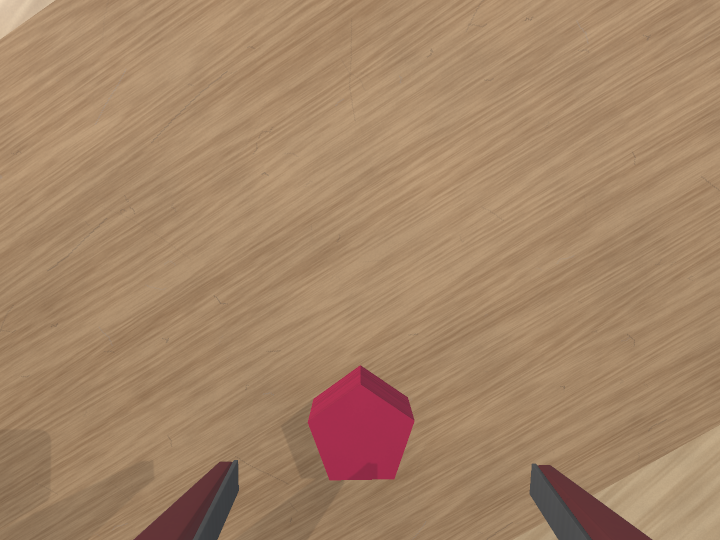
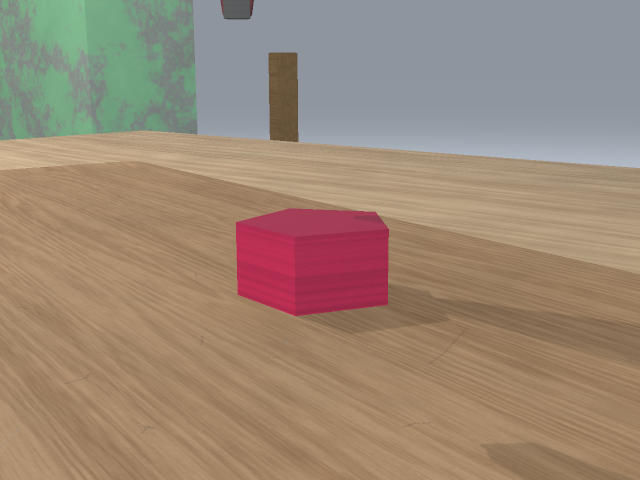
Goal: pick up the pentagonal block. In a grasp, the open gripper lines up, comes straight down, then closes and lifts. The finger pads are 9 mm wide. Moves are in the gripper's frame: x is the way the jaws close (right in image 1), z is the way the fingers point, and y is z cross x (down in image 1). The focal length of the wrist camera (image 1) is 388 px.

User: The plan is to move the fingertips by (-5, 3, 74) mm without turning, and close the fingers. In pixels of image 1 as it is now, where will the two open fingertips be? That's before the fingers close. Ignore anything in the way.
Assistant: (278, 374) and (447, 377)

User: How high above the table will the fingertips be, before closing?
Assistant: 8 mm

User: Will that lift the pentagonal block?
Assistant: No.
